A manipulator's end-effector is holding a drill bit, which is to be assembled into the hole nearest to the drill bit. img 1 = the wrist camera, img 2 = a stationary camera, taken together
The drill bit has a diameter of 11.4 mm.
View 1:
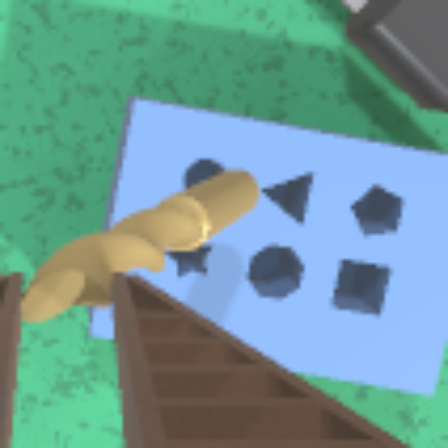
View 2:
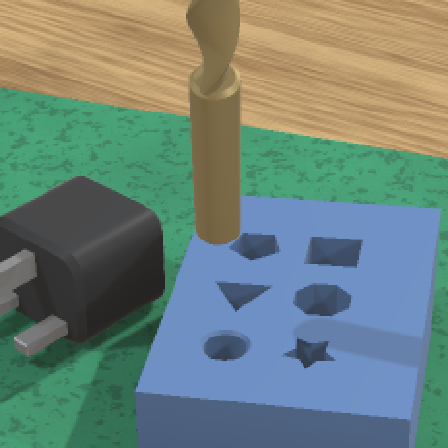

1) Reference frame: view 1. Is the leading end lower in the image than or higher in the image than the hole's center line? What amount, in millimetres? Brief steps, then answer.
Leading end at (236, 191), hole at (205, 180)
Gap along the axis ≈ 33.1 mm
Pushed straight in, it lands at (217, 176)
Its miss has a component of 4.0 px up in the image
Scale that way ≈ 3.6 px/mm
Offset = 4.0 / 3.6 = 1.1 mm
Answer: 1.1 mm higher
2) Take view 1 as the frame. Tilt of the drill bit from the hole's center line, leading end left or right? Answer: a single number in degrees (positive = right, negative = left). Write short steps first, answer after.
Leading end at (236, 191)
50 mm back along its center line: (184, 221)
If it were straight, that would be at (277, 223)
The difference has a component of 90.0 px left
At about 5.08 px/mm, that's 90.0 / 5.08 = 17.7 mm
Its rear end leans asin(17.7 / 50) = 21° that way, so its leading end points right
Answer: 21
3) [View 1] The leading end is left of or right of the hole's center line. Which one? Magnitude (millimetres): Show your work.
Leading end at (236, 191), hole at (205, 180)
Gap along the axis ≈ 33.1 mm
Pushed straight in, it lands at (217, 176)
Its miss has a component of 11.8 px right
Scale that way ≈ 3.66 px/mm
Offset = 11.8 / 3.66 = 3.2 mm
Answer: 3.2 mm right
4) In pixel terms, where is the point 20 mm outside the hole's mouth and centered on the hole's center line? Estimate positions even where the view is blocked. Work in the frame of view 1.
(215, 189)
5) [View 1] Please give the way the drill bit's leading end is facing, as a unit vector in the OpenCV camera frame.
[0.35, -0.13, 0.93]
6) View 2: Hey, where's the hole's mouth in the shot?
(224, 344)
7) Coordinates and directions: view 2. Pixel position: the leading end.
(218, 229)
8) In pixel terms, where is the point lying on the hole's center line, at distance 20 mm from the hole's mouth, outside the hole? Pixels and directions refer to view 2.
(223, 280)
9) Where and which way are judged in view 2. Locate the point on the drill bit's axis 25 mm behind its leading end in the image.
(216, 164)
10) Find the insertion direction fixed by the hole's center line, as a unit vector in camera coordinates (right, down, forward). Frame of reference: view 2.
[0.09, 0.80, 0.59]
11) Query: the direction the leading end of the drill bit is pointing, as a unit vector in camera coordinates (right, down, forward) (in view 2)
[0.13, 0.54, 0.83]
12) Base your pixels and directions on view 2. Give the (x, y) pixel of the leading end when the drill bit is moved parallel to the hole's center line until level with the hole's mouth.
(220, 337)
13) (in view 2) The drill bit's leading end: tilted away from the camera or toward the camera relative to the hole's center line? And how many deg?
21° away
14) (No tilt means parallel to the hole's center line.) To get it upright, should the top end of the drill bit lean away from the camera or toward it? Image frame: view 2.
away
